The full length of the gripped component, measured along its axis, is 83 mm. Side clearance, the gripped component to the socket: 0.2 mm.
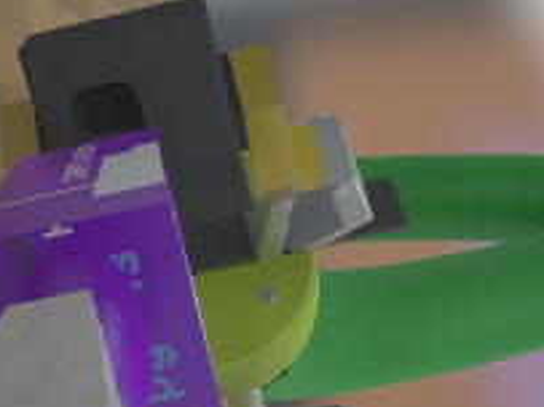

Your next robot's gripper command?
Move the gripped component 1.0 mm to the left and 4.8 mm toward the viewer. Then guide it straight in.
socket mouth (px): (113, 134)
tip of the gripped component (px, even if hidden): (110, 182)
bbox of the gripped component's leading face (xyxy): [68, 130, 150, 232]
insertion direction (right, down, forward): [0.01, -0.24, 0.97]
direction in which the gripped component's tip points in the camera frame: [0.00, -0.25, 0.97]
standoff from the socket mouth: 12.1 mm
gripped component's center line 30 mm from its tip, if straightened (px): (96, 261)
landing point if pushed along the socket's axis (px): (113, 158)
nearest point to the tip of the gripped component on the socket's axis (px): (109, 156)
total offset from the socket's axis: 4.9 mm
